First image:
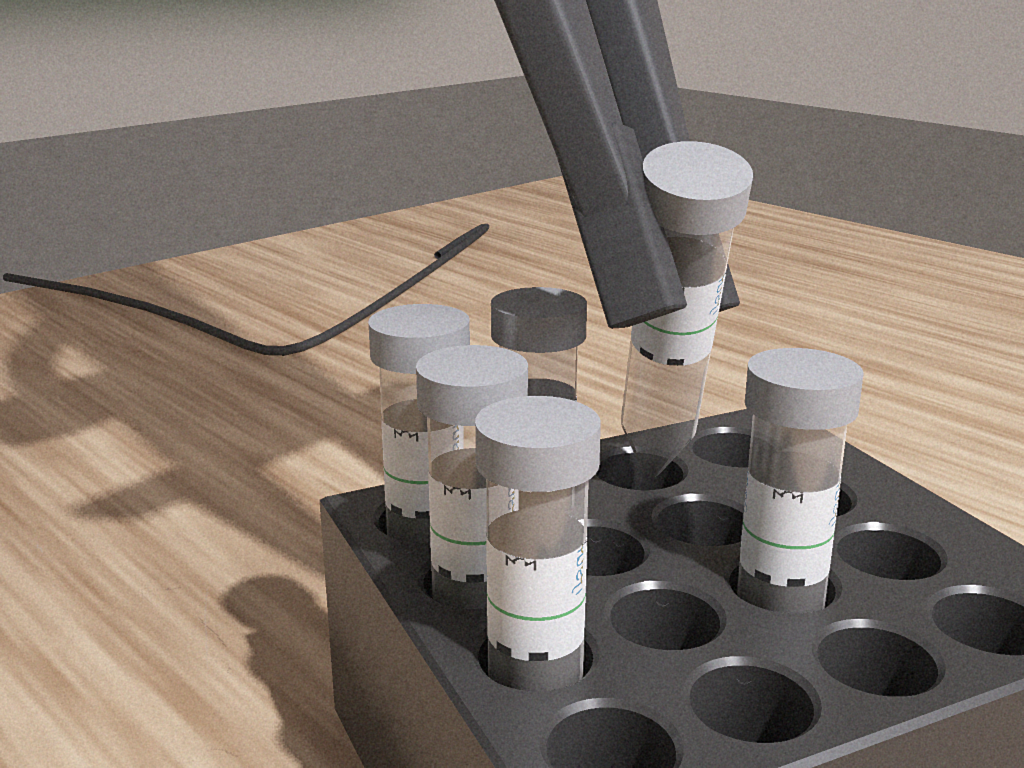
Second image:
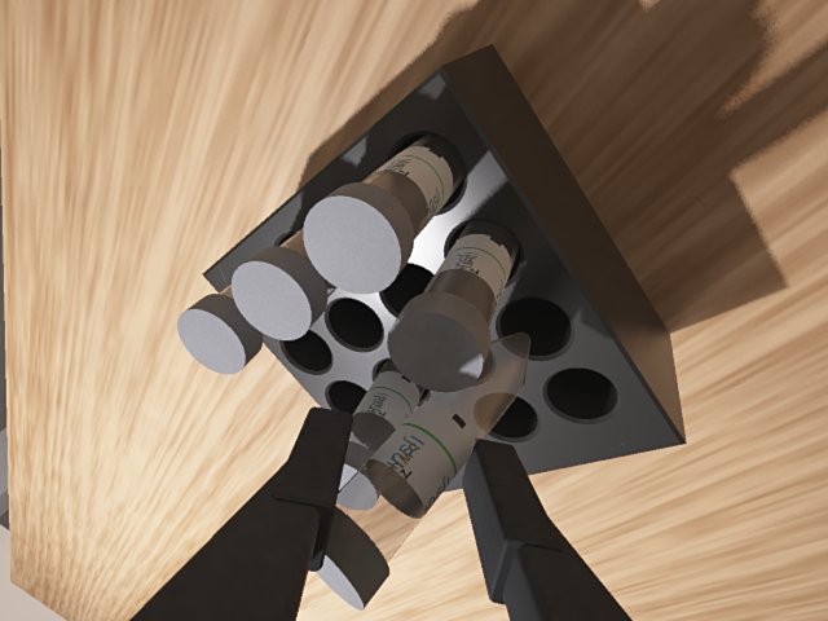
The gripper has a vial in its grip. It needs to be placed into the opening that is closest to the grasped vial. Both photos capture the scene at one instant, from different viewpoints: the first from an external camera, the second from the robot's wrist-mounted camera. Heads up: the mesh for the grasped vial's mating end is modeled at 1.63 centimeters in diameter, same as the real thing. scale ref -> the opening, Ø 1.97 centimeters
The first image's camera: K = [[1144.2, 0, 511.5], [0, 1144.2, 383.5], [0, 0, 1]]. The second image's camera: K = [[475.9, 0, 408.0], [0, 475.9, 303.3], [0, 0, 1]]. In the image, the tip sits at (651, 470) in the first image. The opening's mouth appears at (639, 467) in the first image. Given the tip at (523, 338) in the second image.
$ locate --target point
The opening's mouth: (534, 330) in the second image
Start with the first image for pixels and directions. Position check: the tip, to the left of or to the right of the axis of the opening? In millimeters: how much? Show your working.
Tip at (651, 470), opening at (639, 467)
Gap along the axis ≈ 0.8 mm
Pushed straight in, it lands at (651, 473)
Its miss has a component of 11.6 px to the right
Scale that way ≈ 4.48 px/mm
Offset = 11.6 / 4.48 = 2.6 mm
Answer: right, 2.6 mm

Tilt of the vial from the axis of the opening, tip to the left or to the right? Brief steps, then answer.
Tip at (651, 470)
50 mm back along its center line: (678, 292)
If it were straight, that would be at (662, 254)
The difference has a component of 17.1 px to the right
At about 5.03 px/mm, that's 17.1 / 5.03 = 3.4 mm
Its tail end leans asin(3.4 / 50) = 4° that way, so its tip points to the left
Answer: left

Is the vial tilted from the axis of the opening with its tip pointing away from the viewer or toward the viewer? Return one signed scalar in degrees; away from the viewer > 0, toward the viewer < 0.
+19

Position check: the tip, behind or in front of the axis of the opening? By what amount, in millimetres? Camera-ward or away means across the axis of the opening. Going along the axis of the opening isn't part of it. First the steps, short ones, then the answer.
The first image: tip at (651, 470), opening at (639, 467)
The second image: tip at (523, 338), opening at (534, 330)
Let g be the gap along the axis, d the offset away from the first image's camera, and s the offset to the right in the first image
s ≈ 2.6 mm
In the first image it looks -0.5 mm out along the axis: 0.89 g + 0.45 d = -0.5
In the second image it looks -2.2 mm across the axis (right is positive): 0.99 d + 0.16 s = -2.2
Solving: g = 0.8 mm, d = -2.6 mm
Answer: in front, 2.6 mm
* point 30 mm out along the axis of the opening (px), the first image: (645, 343)
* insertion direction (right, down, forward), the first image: [0.00, 0.92, 0.39]
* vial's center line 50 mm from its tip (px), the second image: (415, 464)
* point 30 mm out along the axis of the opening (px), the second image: (516, 403)
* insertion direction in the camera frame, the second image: [0.34, -0.52, 0.78]
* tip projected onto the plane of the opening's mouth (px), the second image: (524, 336)
